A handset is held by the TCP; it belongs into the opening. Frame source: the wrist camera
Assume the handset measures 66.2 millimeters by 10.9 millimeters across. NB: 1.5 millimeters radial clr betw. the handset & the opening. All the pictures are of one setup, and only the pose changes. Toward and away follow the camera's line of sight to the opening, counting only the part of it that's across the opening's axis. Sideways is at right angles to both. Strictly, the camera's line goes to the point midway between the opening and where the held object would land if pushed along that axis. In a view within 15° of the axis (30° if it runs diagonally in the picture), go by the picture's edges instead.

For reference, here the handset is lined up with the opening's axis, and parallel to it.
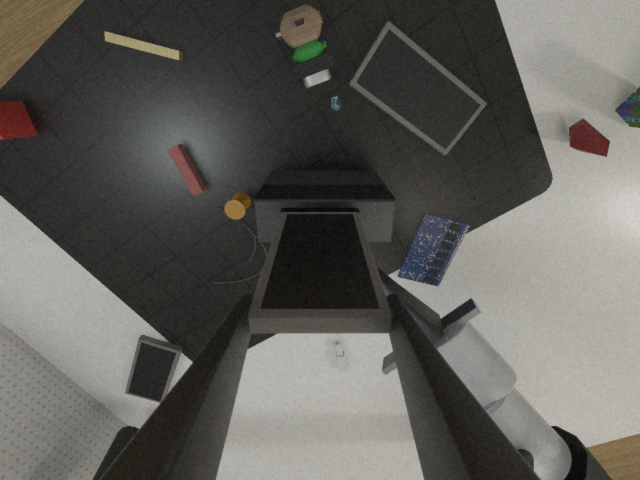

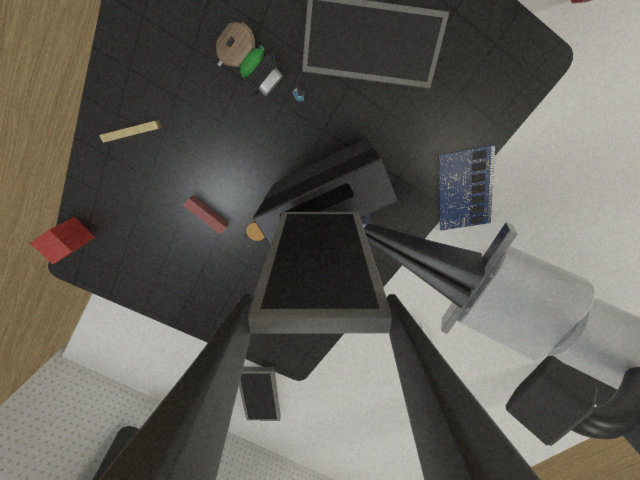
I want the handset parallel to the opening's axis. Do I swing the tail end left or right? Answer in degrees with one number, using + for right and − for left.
-2
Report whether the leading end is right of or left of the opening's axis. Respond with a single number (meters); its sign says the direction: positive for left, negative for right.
-0.0048
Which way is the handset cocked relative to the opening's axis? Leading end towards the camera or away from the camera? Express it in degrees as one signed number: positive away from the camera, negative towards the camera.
1
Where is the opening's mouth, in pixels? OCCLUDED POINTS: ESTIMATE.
(315, 205)
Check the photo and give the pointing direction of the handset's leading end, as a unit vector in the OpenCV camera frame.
[0.00, -0.43, 0.90]
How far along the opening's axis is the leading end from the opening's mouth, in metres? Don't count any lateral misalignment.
Can't tell exactly at this size: roughly 0.0020 to 0.0300 m. A closer look would settle it.

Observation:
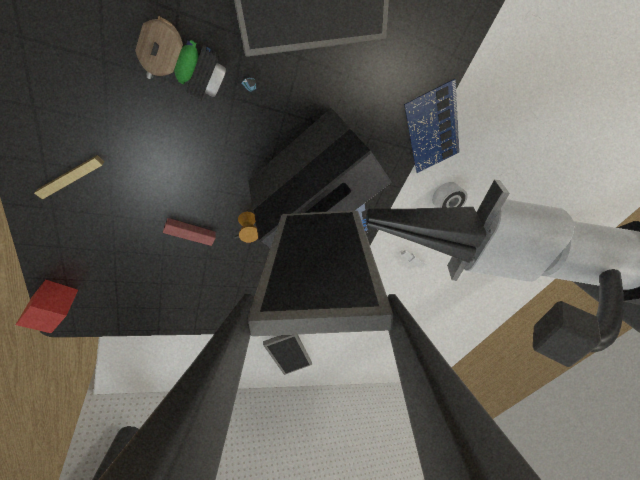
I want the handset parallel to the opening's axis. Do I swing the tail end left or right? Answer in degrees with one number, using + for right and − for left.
8
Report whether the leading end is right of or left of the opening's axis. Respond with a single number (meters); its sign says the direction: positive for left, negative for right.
0.0004
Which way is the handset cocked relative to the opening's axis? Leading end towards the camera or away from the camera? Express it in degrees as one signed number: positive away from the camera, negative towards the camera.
19
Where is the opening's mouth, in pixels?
(317, 210)
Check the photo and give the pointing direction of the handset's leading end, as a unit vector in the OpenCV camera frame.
[0.00, -0.43, 0.90]
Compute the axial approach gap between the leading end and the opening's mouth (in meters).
0.0100 m

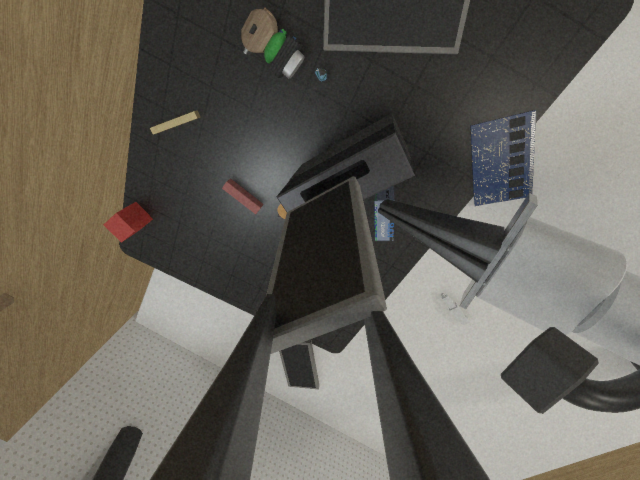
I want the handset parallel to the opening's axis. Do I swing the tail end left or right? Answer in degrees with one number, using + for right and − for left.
-9
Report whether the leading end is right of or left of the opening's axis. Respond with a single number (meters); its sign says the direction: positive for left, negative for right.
0.0033
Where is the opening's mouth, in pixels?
(333, 182)
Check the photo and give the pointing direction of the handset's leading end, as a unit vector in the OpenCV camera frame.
[0.02, -0.55, 0.84]
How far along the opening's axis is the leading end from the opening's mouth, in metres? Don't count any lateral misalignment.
Can't tell exactly at this size: roughly 0.0240 to 0.0530 m. A closer look would settle it.

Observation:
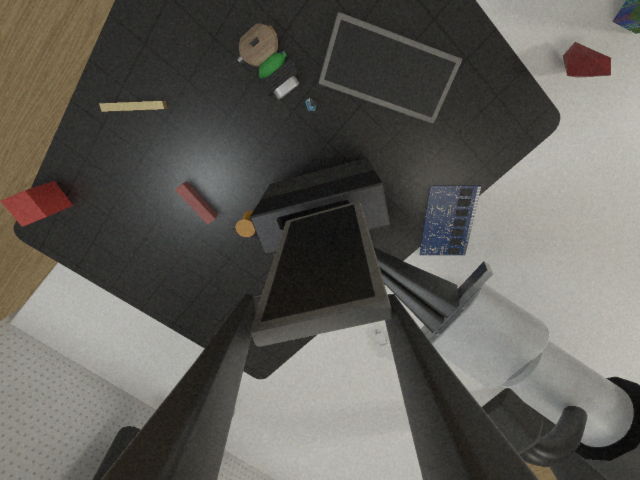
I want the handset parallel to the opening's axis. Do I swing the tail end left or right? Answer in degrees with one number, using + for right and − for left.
0
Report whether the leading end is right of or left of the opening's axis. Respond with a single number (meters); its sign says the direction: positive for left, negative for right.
-0.0092
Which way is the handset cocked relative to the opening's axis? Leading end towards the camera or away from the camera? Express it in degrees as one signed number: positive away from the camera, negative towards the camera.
0
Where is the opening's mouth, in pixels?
(313, 215)
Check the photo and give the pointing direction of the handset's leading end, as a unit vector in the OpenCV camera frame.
[0.03, -0.43, 0.90]
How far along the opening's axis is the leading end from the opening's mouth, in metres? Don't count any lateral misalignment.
Can't tell exactly at this size: roughly 0.0070 to 0.0360 m. A closer look would settle it.

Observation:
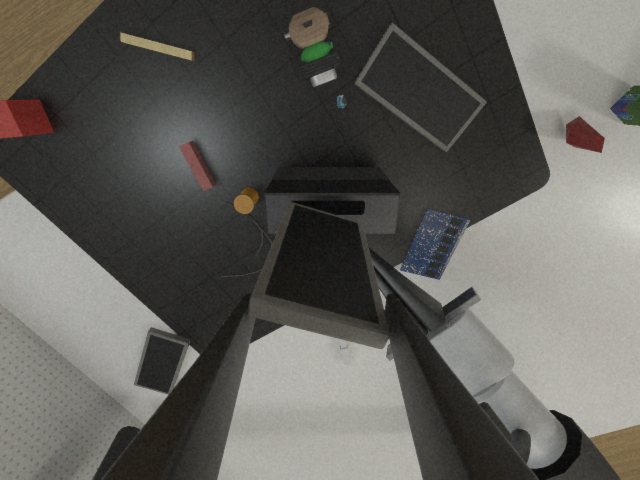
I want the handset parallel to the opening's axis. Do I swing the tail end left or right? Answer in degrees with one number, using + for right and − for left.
2
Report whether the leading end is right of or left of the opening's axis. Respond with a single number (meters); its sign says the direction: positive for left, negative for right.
0.0030
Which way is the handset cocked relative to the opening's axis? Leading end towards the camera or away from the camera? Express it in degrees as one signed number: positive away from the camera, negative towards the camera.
0
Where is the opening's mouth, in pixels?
(327, 207)
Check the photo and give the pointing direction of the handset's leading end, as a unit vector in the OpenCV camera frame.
[0.03, -0.43, 0.90]
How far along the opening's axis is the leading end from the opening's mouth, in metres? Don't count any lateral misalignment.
Can't tell exactly at this size: roughly 0.0130 to 0.0420 m. A closer look would settle it.

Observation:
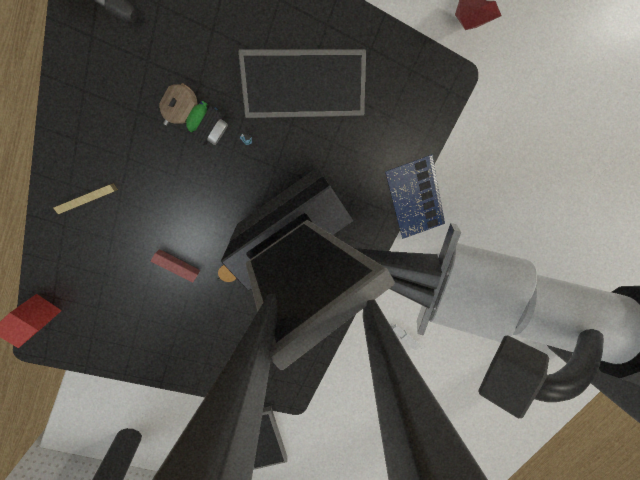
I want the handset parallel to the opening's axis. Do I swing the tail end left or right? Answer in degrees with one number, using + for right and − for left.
-11
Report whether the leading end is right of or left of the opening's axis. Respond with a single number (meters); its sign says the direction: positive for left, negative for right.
-0.0012
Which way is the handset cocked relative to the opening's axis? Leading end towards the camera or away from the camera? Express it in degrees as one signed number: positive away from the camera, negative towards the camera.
8
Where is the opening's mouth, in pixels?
(279, 238)
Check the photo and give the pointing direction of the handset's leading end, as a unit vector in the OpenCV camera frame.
[-0.31, -0.23, 0.92]
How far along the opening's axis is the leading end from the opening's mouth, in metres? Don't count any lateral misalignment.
Can't tell exactly at this size: roughly 0.0100 to 0.0390 m. A closer look would settle it.
